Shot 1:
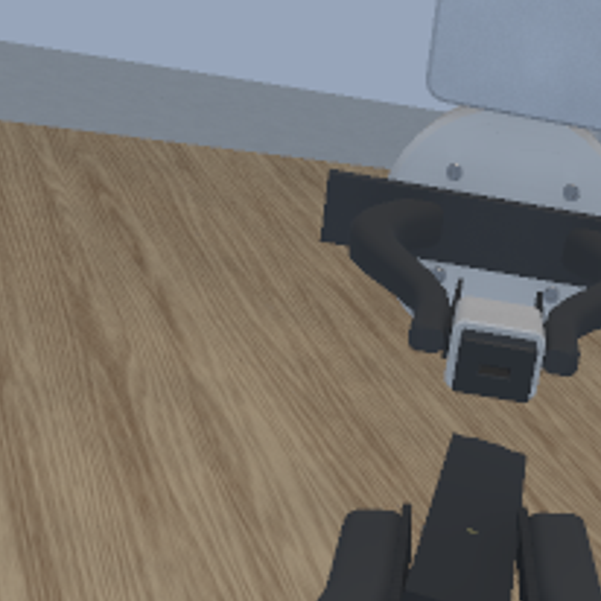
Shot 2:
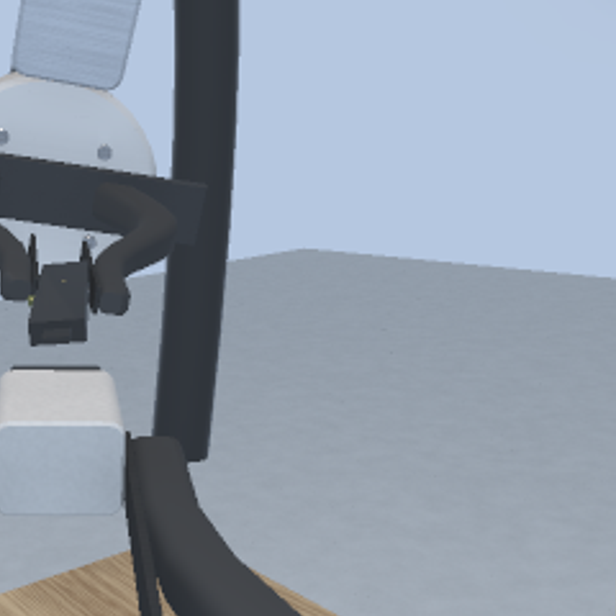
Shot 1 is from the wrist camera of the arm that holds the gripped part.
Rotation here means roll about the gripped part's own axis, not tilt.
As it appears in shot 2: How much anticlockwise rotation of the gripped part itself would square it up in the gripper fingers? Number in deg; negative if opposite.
-15
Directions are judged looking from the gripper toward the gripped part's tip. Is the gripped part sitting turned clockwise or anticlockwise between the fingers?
Clockwise
